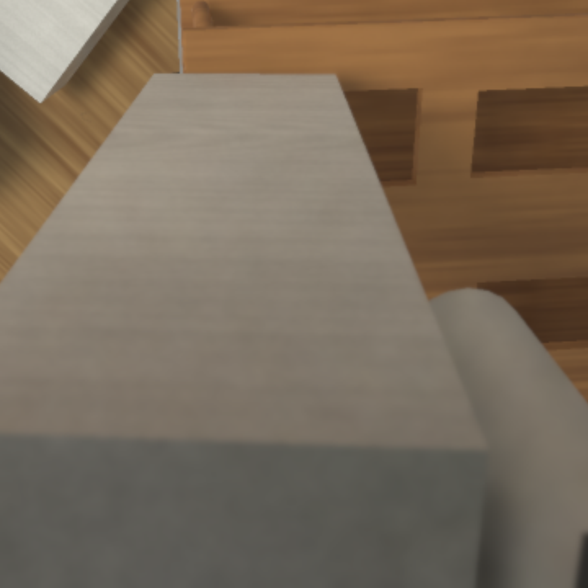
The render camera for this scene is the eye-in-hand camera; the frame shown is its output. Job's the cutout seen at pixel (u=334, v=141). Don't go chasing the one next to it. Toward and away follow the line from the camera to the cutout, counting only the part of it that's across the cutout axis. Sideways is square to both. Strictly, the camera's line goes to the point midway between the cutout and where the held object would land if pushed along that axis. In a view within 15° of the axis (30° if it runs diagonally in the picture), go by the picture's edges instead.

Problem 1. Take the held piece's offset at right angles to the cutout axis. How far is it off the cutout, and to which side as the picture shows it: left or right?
16.5 mm to the left
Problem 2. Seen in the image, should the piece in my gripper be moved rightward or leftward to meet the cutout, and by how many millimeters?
Rightward, 16.5 mm
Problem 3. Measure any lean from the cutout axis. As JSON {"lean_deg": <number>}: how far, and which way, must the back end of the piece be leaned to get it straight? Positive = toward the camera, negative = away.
{"lean_deg": -7}
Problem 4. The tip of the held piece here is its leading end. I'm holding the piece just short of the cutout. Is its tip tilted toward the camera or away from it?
Away from the camera.
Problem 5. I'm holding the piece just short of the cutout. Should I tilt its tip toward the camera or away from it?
Toward the camera.
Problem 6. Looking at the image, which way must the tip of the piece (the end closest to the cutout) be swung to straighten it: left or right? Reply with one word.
left
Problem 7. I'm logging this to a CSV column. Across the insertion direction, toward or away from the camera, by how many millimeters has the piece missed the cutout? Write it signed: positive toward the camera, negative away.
14.4
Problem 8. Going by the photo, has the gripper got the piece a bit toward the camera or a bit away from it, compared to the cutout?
A bit toward the camera, 14.4 mm.
